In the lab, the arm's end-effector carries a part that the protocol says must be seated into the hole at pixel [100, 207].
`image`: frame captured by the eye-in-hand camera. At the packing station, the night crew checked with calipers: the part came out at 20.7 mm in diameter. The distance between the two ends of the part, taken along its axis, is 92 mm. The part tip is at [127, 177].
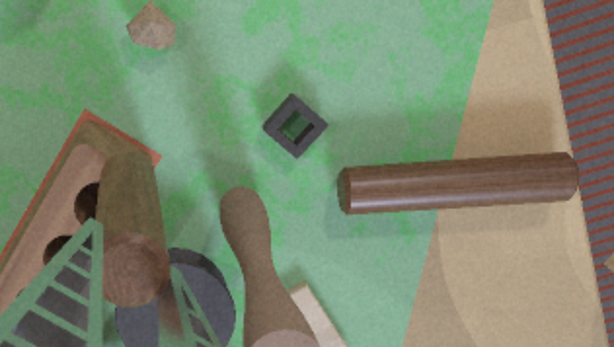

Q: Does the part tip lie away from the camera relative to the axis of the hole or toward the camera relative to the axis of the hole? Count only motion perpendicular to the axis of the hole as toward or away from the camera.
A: toward
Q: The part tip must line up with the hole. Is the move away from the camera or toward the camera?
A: away
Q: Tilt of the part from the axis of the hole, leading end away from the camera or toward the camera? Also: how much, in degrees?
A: away, 1 deg
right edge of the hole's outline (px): [127, 209]
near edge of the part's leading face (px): [129, 155]
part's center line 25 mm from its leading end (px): [128, 196]
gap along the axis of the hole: 7.4 mm
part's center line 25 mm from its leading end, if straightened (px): [127, 198]
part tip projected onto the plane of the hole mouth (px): [127, 172]
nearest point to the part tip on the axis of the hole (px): [100, 213]
